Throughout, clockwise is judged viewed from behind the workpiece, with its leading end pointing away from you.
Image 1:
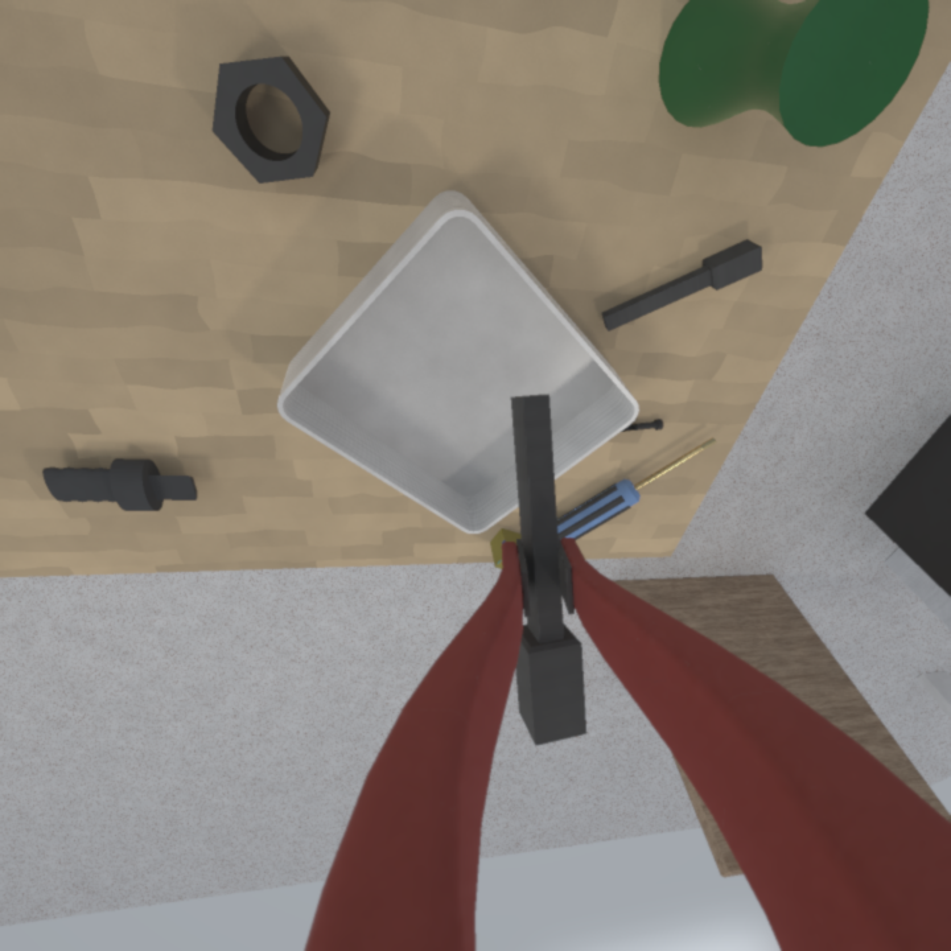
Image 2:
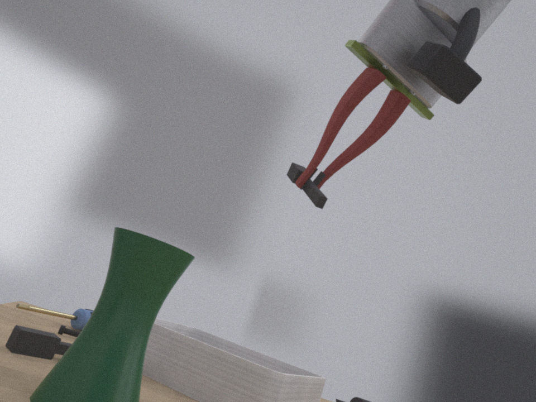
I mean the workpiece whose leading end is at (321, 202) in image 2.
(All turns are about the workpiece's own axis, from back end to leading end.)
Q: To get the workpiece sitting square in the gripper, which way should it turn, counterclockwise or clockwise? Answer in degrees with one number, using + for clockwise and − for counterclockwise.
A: -14

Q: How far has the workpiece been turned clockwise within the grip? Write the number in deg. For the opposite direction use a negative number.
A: 14
